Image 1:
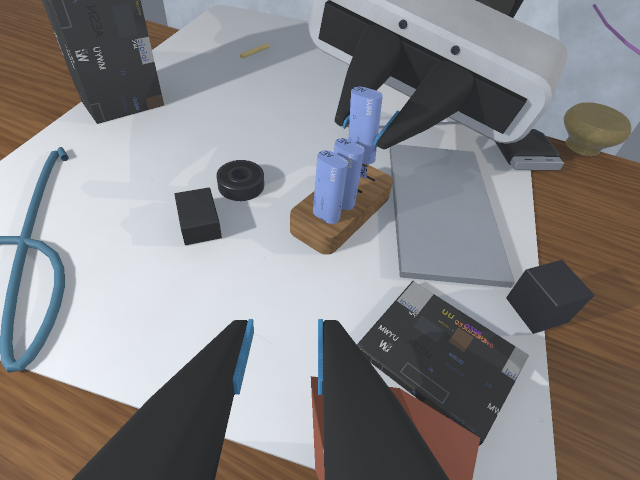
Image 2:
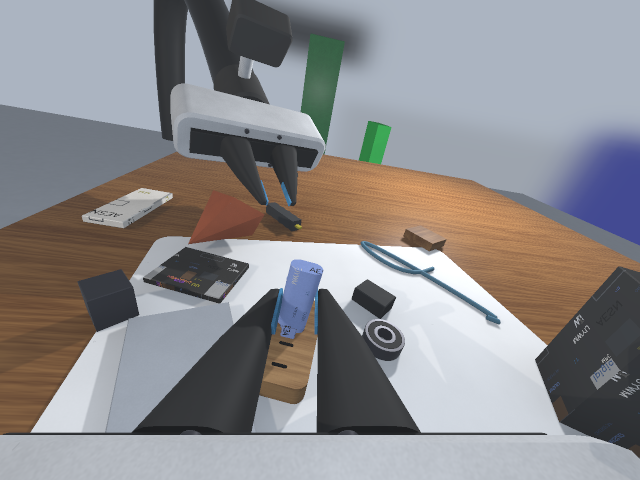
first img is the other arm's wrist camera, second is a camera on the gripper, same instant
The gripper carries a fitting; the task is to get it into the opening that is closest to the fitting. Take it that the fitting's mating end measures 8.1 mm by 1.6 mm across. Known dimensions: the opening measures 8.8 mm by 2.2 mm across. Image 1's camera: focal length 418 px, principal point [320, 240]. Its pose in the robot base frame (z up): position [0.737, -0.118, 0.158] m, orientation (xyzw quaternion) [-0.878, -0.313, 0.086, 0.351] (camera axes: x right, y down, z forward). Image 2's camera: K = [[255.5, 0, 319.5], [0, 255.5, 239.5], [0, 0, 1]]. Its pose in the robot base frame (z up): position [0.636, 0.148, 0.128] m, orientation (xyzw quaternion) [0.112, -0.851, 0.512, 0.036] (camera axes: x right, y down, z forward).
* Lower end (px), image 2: [287, 336]
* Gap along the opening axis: 9 mm

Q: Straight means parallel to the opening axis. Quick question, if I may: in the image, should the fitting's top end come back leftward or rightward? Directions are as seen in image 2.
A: It should come back 4° leftward.

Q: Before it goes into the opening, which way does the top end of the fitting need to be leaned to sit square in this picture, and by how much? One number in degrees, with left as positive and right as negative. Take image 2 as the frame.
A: 4°
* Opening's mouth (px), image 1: [355, 189]
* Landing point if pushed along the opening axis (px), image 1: [357, 187]
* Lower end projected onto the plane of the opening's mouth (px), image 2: [285, 346]
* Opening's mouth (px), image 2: [286, 344]

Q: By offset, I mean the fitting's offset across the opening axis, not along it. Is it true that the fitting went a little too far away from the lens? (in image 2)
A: No

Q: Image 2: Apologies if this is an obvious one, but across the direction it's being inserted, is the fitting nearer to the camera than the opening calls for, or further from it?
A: nearer
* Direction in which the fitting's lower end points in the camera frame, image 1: [0.00, 0.70, 0.71]
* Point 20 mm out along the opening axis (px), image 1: [360, 161]
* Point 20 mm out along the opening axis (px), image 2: [290, 319]
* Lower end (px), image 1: [359, 175]
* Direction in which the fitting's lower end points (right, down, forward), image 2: [-0.25, 0.85, 0.47]
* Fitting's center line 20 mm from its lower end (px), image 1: [362, 145]

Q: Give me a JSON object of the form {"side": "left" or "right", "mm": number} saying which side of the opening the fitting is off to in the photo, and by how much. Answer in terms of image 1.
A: {"side": "right", "mm": 1}

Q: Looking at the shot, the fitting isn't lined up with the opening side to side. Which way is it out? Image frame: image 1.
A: Right

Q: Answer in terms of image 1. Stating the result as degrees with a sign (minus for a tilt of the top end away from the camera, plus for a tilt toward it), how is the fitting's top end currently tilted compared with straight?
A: -2°
